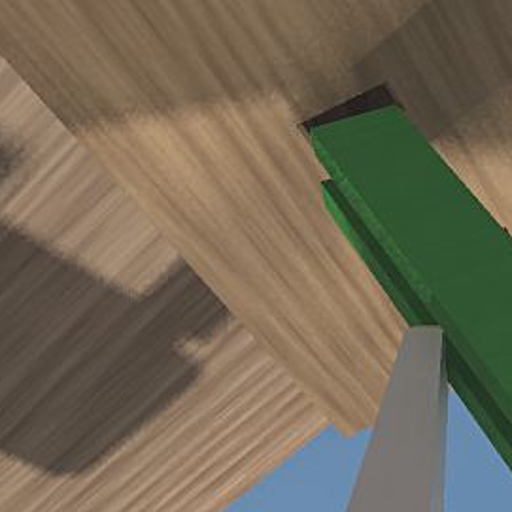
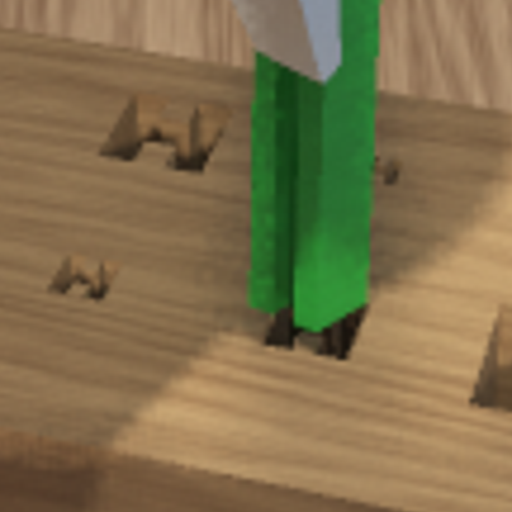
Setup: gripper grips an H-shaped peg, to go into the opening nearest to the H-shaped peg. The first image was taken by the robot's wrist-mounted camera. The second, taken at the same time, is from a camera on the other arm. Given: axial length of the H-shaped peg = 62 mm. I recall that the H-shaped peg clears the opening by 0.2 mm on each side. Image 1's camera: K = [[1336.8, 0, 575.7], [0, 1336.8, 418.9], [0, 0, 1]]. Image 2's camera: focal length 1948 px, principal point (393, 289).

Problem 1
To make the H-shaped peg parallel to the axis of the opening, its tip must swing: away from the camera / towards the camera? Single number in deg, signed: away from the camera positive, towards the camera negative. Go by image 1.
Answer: -6
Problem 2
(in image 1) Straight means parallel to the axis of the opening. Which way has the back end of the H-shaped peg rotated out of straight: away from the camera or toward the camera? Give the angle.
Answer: Toward the camera, 6°
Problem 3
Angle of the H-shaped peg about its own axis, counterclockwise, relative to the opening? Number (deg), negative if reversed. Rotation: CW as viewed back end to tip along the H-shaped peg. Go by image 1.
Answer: -21
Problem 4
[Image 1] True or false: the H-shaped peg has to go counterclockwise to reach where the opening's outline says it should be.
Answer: True.
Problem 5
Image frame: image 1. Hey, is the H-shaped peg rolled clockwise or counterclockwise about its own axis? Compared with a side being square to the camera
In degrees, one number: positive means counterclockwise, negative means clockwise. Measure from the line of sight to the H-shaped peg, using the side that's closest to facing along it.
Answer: -25
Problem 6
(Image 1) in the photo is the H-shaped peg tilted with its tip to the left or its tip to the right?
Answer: left
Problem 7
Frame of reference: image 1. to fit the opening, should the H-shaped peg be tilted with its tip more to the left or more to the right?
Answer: right
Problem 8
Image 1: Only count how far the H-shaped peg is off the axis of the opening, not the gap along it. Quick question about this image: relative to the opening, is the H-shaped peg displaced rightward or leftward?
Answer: It's displaced leftward.
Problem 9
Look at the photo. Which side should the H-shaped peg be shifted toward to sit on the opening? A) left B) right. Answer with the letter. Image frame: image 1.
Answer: B
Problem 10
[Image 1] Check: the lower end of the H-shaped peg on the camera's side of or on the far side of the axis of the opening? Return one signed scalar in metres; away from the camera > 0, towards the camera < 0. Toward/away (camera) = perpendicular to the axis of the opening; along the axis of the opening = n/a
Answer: -0.0003
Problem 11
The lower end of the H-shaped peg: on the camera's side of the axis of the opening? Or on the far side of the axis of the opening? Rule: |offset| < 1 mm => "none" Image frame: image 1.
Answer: none
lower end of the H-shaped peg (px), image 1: (359, 156)
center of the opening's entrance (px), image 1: (364, 138)
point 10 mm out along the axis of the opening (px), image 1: (378, 197)
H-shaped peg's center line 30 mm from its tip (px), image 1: (476, 305)
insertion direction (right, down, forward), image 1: [-0.24, -0.74, 0.63]
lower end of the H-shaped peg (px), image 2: (308, 303)
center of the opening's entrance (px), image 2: (316, 320)
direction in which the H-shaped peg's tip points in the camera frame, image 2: [-0.05, 0.89, 0.46]
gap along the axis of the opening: 0.0032 m
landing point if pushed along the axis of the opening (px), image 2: (309, 324)
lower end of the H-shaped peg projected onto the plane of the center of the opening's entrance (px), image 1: (355, 137)
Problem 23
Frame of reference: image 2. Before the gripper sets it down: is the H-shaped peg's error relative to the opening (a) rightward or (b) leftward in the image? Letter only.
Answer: b
